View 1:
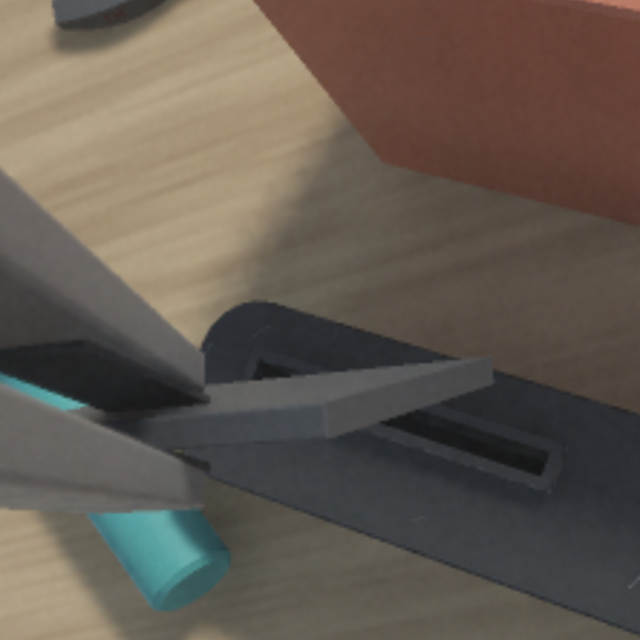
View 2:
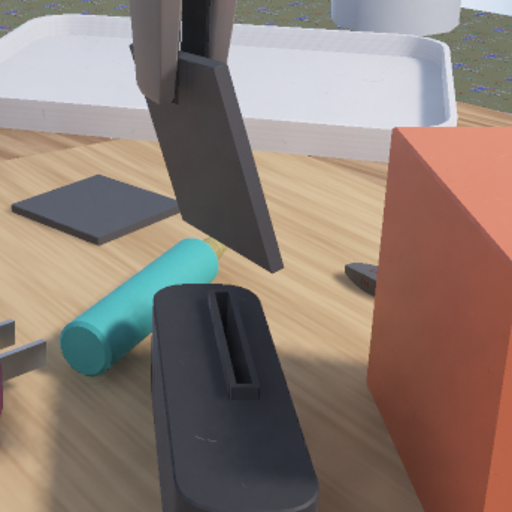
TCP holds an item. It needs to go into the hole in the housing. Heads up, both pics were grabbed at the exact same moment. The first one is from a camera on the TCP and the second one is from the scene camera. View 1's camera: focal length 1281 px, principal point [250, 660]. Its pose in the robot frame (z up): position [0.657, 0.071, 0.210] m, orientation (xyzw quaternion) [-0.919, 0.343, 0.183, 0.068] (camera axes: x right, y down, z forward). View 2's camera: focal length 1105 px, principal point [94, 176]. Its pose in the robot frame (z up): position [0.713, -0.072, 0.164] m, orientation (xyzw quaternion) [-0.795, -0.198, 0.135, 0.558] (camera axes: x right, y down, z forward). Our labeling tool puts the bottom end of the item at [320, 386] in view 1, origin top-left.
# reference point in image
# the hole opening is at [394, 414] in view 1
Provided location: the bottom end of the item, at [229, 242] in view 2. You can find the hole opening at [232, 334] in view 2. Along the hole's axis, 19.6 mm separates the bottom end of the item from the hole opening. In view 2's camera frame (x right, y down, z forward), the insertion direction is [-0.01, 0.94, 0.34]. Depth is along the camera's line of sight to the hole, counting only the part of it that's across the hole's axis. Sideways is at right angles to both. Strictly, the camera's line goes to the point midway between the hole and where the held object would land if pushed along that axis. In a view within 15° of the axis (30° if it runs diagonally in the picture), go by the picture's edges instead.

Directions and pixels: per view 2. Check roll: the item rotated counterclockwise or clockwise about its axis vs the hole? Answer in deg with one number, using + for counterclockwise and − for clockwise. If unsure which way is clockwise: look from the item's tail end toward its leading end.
21

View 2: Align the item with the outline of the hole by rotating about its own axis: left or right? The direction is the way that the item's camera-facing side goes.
Left

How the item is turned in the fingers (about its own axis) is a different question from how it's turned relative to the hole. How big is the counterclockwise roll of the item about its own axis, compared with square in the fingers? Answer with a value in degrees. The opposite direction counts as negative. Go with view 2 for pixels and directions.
-1

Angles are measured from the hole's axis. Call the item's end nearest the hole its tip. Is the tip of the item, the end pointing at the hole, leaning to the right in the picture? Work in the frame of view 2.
Yes

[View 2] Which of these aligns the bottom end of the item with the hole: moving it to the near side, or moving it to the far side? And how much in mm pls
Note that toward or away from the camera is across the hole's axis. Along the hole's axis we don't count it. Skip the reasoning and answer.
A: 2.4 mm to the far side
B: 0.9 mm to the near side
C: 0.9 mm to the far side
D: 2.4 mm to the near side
D

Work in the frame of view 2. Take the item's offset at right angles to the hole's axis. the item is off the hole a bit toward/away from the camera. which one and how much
away, 2.4 mm
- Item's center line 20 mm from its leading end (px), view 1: [235, 407]
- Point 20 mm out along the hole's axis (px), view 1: [343, 383]
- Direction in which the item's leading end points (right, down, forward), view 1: [0.47, -0.28, 0.84]
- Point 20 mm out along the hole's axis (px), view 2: [236, 246]
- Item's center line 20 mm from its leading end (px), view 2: [203, 154]
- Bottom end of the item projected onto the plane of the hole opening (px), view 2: [225, 328]
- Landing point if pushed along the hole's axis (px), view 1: [372, 417]
